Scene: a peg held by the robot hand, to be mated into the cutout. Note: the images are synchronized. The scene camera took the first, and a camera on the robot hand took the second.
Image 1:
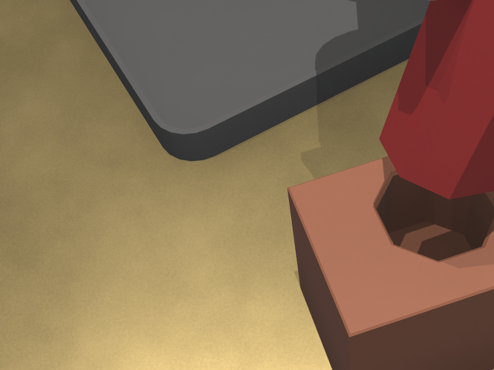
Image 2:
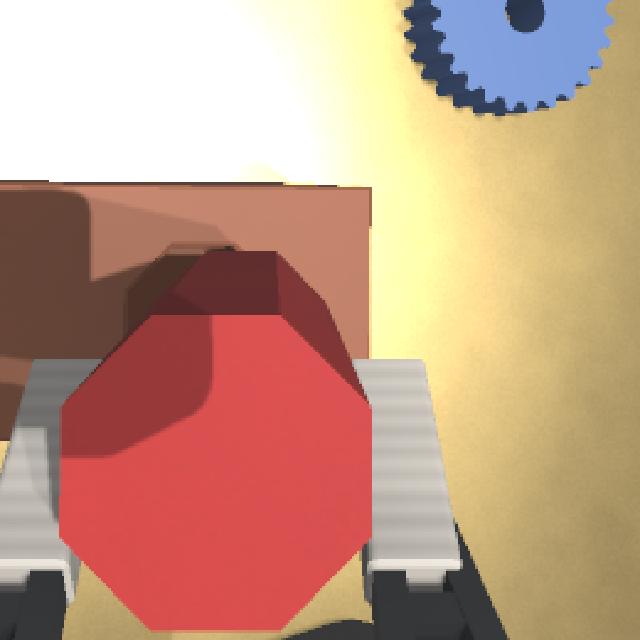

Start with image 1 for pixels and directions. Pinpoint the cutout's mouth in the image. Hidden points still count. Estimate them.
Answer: (435, 208)
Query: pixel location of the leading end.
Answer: (443, 148)
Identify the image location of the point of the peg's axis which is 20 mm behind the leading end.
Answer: (472, 88)
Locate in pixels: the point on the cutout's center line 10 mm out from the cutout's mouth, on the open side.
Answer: (439, 187)
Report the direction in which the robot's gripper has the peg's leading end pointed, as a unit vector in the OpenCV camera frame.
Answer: [-0.12, 0.63, 0.77]
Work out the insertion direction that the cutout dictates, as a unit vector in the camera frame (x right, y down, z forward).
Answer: [0.12, 0.58, 0.81]
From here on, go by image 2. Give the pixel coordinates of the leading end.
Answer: (240, 336)
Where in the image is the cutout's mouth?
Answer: (202, 321)
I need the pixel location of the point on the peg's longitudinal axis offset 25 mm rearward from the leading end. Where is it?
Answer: (235, 363)
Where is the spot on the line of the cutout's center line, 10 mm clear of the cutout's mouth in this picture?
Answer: (211, 329)
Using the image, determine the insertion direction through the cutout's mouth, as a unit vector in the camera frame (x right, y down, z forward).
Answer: [-0.24, 0.04, 0.97]
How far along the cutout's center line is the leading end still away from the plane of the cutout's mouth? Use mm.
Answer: 29.2 mm
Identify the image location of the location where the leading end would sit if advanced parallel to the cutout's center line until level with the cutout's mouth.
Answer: (209, 312)
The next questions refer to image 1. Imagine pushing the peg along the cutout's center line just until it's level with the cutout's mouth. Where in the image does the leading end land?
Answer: (434, 214)
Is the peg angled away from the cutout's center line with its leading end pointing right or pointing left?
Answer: left
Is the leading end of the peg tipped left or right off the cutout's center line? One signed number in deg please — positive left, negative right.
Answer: 12
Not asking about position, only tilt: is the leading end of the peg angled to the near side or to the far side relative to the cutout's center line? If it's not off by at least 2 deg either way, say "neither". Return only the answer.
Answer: near side
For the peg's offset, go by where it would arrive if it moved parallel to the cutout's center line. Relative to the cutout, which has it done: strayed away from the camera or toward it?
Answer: toward
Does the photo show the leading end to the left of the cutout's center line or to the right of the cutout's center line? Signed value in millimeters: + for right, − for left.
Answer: -0.3
